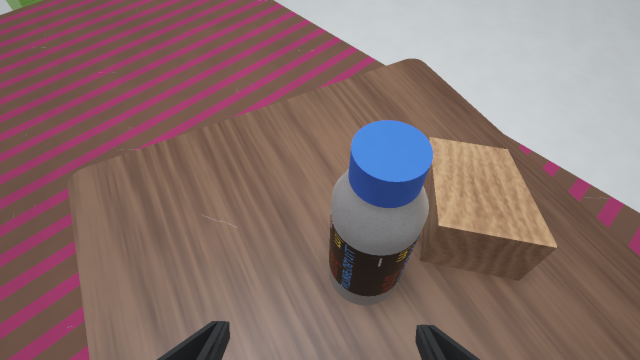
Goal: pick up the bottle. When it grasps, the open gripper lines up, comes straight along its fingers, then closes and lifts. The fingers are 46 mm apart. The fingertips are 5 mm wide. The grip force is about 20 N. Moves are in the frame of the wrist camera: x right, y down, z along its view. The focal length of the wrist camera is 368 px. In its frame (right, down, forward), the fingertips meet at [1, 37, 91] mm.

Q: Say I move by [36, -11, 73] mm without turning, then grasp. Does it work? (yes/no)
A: no

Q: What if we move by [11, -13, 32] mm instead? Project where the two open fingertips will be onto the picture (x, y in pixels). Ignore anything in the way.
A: [285, 252] and [422, 254]

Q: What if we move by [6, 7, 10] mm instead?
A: [260, 342] and [428, 345]

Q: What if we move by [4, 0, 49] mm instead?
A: [271, 277] and [392, 279]

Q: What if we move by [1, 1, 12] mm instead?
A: [242, 317] and [407, 320]
